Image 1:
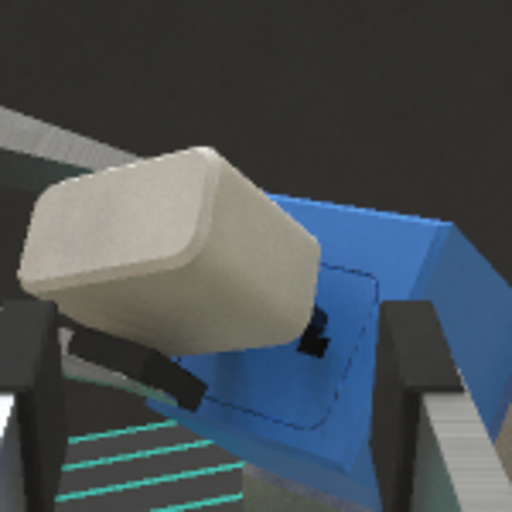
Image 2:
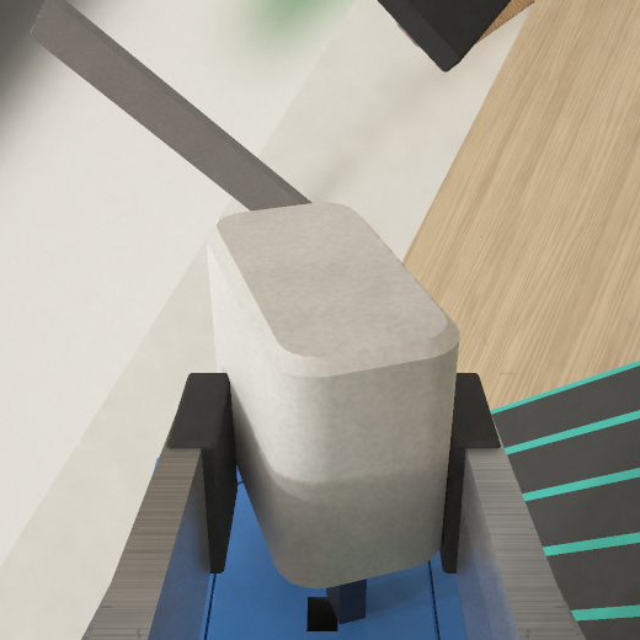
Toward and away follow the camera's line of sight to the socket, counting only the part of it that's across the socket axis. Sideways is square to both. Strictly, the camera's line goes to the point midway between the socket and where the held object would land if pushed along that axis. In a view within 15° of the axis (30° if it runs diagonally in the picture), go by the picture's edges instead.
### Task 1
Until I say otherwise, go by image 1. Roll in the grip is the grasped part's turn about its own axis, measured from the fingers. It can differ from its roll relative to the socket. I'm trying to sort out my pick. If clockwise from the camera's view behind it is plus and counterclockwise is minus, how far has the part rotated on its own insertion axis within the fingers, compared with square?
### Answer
-18.3°

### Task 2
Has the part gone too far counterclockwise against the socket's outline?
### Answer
Yes

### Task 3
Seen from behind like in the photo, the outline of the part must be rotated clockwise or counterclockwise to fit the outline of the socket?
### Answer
clockwise

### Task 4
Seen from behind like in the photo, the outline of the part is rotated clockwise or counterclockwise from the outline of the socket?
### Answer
counterclockwise
